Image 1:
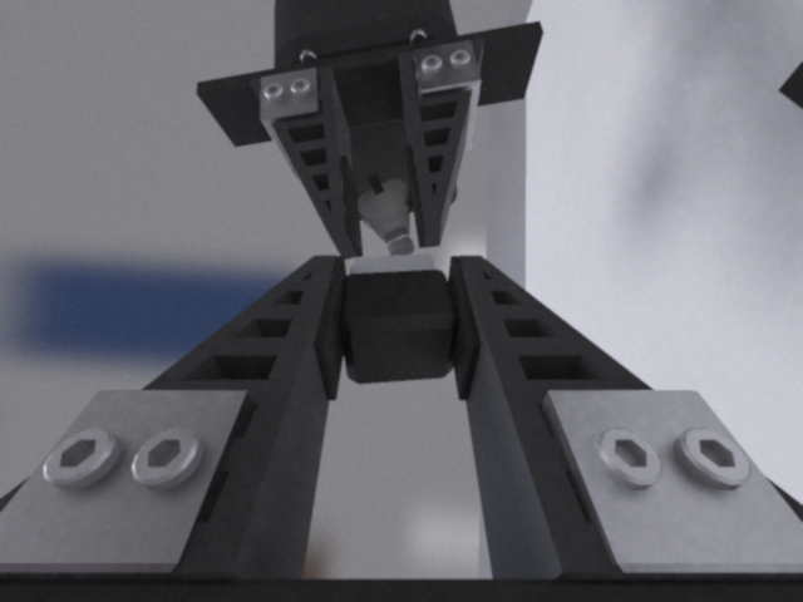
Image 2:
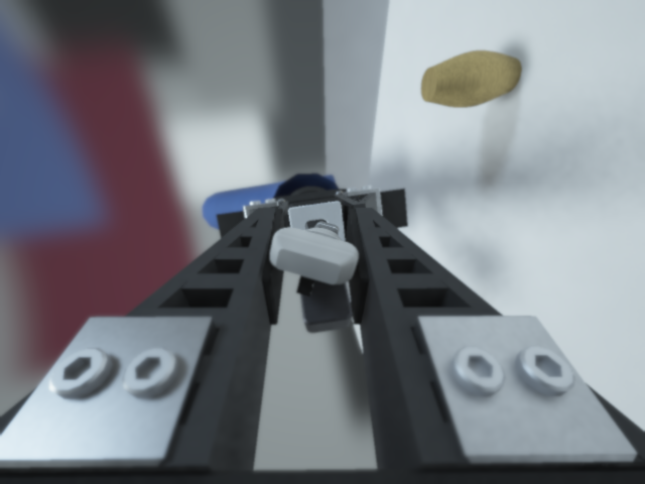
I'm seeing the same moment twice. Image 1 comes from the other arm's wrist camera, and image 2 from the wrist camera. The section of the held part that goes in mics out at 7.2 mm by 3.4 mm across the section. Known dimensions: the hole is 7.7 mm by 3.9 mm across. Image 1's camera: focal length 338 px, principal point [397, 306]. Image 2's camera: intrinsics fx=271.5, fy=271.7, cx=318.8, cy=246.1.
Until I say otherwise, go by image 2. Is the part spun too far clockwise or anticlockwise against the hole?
clockwise
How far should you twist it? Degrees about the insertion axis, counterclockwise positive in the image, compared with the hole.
+22
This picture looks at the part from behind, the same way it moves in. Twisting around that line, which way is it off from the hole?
Clockwise.
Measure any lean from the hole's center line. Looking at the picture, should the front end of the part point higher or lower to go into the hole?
lower
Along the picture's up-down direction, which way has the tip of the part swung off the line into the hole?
Upward
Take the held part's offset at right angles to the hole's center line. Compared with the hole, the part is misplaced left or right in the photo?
Right
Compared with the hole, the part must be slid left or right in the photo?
Left
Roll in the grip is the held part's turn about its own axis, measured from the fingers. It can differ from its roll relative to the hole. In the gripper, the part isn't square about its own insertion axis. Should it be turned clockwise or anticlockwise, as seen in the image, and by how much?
anticlockwise, 14°
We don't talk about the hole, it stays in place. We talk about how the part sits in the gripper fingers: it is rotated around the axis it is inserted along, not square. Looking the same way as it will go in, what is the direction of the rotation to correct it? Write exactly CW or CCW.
CCW
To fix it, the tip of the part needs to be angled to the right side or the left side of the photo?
It needs to be angled to the left side.
